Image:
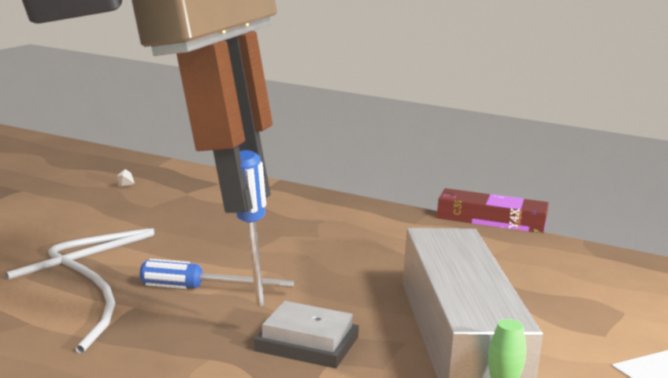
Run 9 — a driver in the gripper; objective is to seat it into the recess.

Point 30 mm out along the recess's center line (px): (318, 278)

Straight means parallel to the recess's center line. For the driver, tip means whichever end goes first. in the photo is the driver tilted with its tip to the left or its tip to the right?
right

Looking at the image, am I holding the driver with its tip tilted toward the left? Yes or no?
No

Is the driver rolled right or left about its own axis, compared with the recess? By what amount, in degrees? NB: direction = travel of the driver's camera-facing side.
Can't tell exactly from this view: probably between 49.0° left and 8.0° right. I'd look again from closer, or from another side.

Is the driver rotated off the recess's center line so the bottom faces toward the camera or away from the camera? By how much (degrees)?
Away, 12.5°

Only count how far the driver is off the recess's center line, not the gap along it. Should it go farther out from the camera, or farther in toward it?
Farther in toward the camera, 10.8 mm.

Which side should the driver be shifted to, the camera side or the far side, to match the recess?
The camera side, 10.8 mm.
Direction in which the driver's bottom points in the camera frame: [0.04, 0.86, 0.52]
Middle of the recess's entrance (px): (316, 318)
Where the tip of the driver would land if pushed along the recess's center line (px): (259, 309)
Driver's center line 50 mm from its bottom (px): (253, 244)
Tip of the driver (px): (260, 304)
